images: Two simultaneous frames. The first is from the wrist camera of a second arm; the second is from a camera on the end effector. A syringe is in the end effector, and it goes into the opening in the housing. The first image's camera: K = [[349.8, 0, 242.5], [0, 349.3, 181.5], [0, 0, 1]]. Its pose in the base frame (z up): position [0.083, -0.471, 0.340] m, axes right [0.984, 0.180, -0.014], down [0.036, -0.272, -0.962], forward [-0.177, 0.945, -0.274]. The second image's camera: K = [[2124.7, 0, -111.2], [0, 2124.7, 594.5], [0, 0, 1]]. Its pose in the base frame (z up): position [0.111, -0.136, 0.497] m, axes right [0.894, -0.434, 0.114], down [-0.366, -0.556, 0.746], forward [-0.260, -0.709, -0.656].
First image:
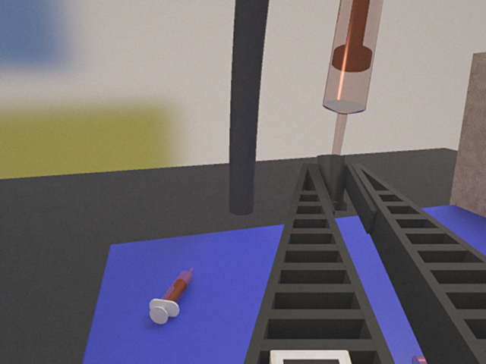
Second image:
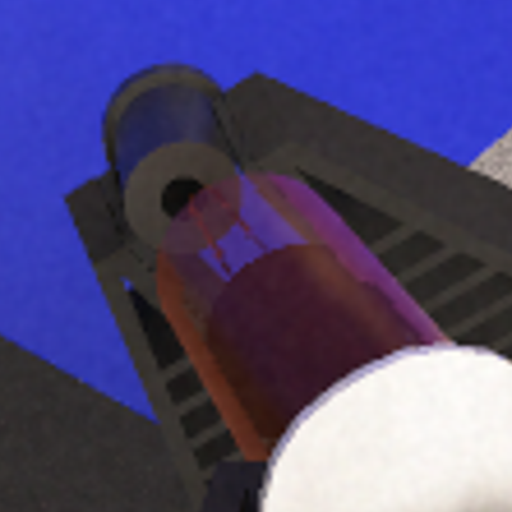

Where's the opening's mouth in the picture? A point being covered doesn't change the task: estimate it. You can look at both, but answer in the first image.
x=330, y=156

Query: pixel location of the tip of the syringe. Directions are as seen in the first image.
x=335, y=155

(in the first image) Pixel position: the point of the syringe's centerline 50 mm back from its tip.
x=352, y=55

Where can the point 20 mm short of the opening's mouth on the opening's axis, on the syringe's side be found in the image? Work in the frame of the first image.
x=332, y=116

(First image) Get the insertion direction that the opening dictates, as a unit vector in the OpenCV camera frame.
[-0.05, 1.00, -0.07]

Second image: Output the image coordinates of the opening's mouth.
x=183, y=198

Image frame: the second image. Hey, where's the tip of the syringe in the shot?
x=206, y=204

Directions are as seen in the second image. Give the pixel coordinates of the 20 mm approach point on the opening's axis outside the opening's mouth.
x=197, y=263

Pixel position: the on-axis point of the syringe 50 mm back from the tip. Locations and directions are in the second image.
x=311, y=352

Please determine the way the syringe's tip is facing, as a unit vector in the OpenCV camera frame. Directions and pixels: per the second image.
[-0.07, -0.45, 0.89]

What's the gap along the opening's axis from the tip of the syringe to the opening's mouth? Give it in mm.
0.5 mm

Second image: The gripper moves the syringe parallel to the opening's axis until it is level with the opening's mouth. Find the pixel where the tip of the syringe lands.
x=205, y=202

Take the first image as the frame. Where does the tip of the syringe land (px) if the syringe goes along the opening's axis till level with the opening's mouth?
x=335, y=156

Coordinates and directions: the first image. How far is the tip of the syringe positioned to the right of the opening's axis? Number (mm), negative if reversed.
2.2

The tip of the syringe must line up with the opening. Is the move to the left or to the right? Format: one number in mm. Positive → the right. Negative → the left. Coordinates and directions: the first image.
-2.2

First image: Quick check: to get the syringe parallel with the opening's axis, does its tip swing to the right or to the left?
Right

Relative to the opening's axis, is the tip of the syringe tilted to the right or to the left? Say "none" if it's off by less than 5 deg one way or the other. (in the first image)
Left
